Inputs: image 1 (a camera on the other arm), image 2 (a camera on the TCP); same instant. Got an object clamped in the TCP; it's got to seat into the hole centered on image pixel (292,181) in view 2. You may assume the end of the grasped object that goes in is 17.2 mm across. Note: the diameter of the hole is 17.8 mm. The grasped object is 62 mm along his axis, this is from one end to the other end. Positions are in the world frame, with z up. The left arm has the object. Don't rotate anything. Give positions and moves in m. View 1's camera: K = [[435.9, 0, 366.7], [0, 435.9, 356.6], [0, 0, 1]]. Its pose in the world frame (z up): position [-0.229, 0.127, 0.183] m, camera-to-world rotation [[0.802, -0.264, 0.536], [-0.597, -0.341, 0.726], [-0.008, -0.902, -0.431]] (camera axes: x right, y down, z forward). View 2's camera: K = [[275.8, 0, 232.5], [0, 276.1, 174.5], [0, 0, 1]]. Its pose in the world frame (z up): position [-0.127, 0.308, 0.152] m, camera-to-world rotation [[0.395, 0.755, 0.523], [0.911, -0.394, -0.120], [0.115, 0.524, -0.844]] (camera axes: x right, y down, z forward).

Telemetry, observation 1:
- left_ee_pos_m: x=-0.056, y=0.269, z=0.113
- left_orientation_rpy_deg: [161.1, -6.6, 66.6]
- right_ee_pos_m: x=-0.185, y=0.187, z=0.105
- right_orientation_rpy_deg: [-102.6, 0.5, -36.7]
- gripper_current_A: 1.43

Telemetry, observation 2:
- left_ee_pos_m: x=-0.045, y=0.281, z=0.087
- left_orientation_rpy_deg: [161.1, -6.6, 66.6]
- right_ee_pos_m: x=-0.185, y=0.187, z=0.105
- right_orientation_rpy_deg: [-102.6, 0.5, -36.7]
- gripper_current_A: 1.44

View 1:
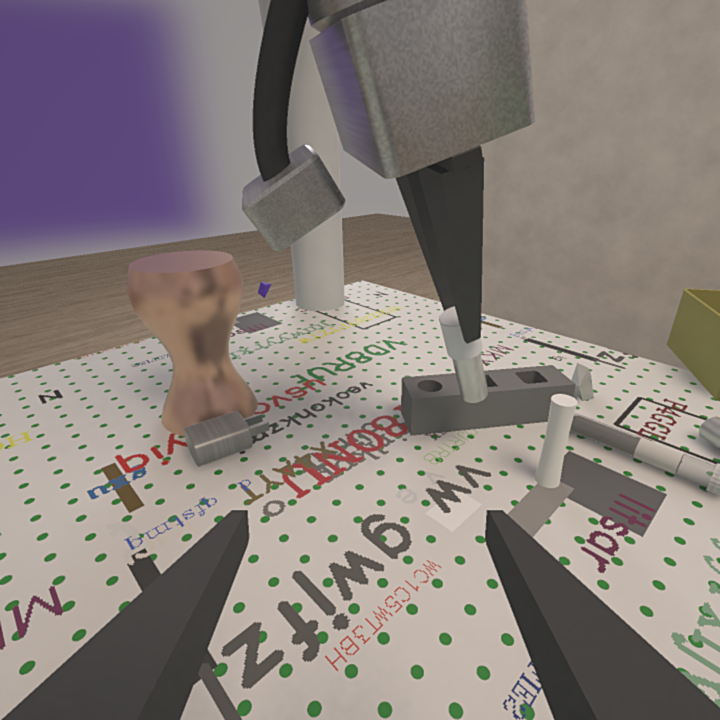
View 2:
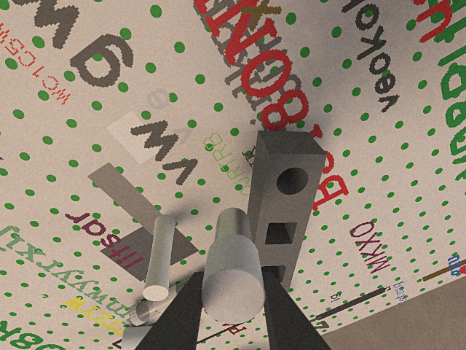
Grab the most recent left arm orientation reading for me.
[161.1, -6.6, 66.6]

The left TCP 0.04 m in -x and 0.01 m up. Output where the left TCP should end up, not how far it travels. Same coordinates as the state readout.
x=-0.085, y=0.281, z=0.097
